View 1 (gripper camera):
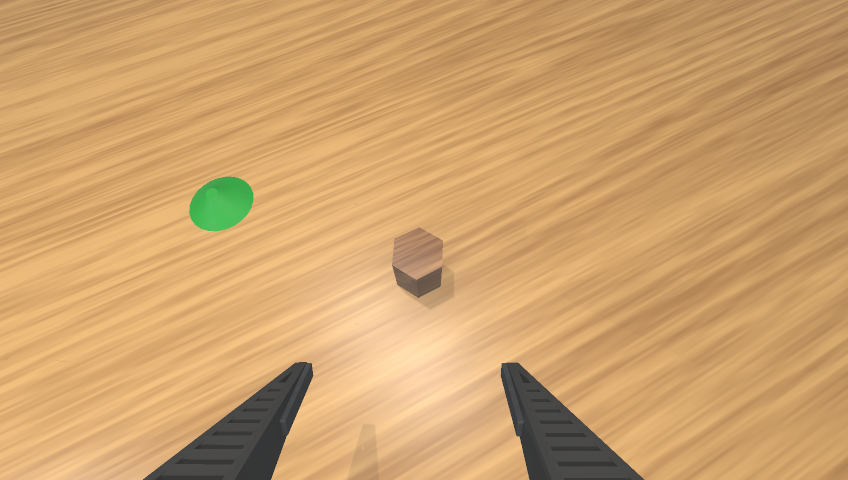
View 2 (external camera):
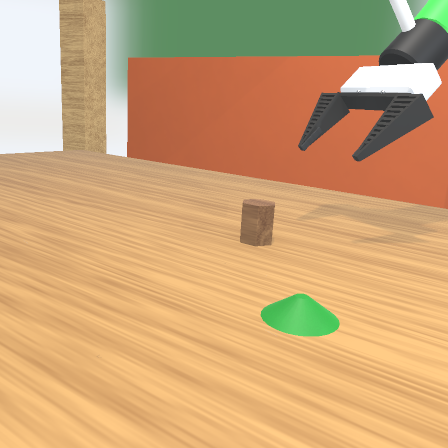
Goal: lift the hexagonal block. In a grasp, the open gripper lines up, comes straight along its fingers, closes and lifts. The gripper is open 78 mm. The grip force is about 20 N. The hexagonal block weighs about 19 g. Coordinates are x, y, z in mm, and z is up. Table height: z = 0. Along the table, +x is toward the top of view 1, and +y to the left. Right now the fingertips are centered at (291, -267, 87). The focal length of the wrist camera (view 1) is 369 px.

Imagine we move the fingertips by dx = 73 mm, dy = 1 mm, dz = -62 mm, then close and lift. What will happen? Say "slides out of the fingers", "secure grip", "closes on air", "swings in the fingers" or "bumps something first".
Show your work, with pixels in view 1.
Open fingertips: (353, 259) and (473, 259)
Their height above the table: 25 mm
Way in: clear.
The fingers overlap it by 23 mm from their tips.
Width at the pads: 30 mm
Once gripped, the pads press on it head-on.
Weight: about 19 g
Center of mass: (418, 264)
The pads can hold that.
Answer: secure grip

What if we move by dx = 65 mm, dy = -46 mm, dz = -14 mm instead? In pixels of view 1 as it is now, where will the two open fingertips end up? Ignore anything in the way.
(424, 241) and (575, 240)

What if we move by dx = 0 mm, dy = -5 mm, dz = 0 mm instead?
(325, 368) and (513, 369)

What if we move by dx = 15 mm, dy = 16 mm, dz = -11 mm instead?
(288, 338) and (458, 338)

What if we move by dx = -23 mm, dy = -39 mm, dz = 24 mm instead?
(401, 436) and (641, 437)

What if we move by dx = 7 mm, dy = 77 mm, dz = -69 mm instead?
(219, 369) and (349, 369)

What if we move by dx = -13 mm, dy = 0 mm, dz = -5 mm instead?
(312, 402) and (501, 402)
